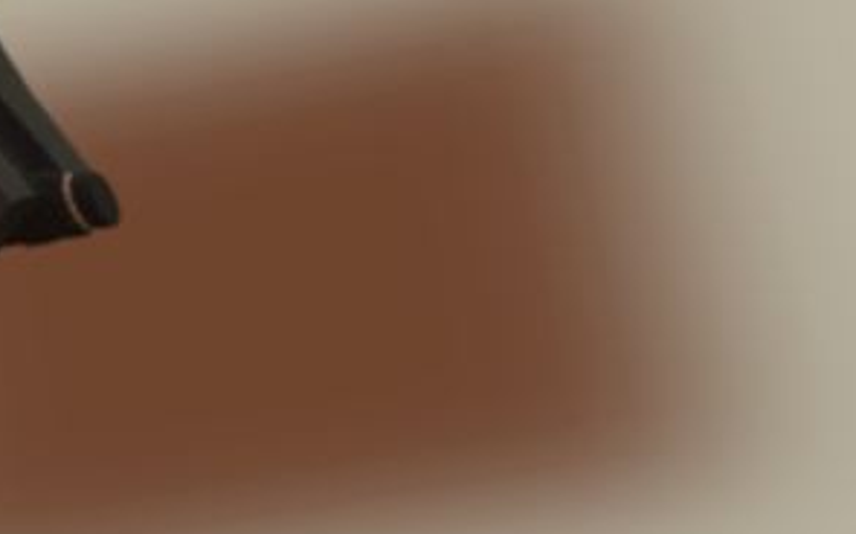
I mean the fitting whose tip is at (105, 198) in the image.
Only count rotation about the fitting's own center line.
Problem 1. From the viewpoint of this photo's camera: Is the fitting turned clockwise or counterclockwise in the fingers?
counterclockwise
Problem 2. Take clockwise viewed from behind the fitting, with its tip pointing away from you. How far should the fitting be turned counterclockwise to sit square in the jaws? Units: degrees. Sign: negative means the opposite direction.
32
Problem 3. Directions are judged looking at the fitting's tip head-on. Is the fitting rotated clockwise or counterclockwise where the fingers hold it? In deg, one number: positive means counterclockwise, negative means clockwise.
32
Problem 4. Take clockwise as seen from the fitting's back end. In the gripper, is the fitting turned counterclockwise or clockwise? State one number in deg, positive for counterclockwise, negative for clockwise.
-32
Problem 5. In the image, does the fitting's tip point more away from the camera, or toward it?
toward
